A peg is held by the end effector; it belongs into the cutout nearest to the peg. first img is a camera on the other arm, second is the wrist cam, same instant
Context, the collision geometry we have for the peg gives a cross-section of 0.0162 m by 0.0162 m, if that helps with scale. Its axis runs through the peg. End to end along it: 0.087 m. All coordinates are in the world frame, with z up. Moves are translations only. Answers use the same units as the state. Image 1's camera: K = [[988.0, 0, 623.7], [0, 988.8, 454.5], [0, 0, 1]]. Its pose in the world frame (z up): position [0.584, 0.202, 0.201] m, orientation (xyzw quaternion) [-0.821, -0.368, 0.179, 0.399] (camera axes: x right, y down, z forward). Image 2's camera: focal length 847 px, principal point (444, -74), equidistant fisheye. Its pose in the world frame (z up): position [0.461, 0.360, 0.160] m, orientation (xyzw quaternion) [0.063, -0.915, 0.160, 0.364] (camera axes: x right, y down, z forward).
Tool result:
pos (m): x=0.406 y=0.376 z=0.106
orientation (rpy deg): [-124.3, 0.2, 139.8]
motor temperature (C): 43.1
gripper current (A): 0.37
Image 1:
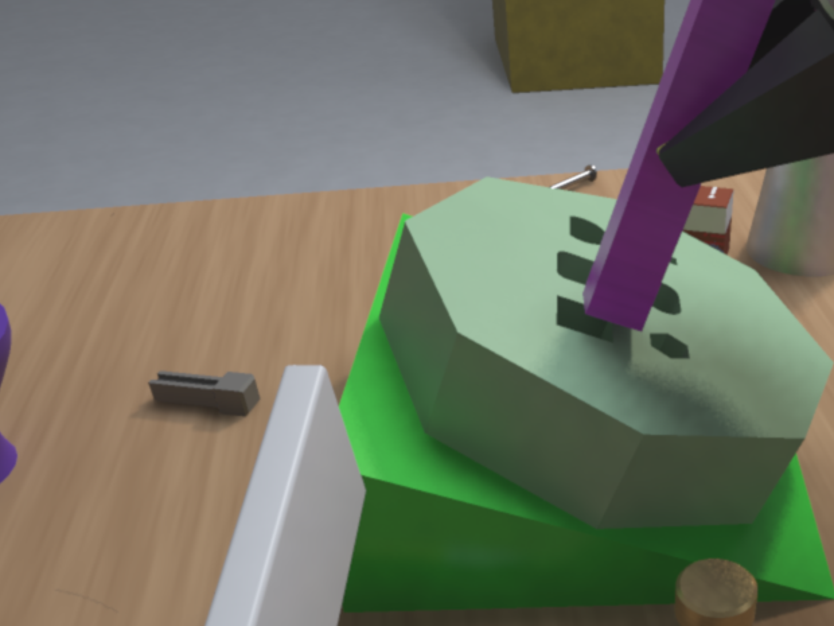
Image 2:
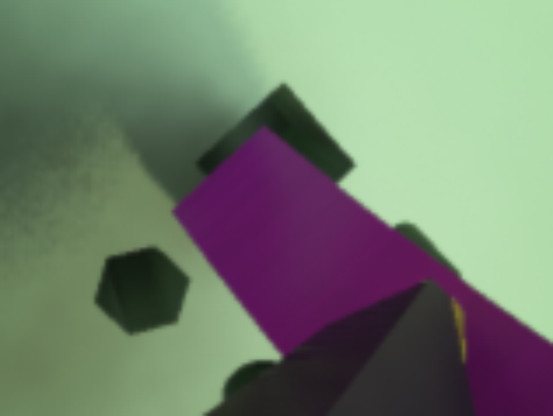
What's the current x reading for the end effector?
0.406
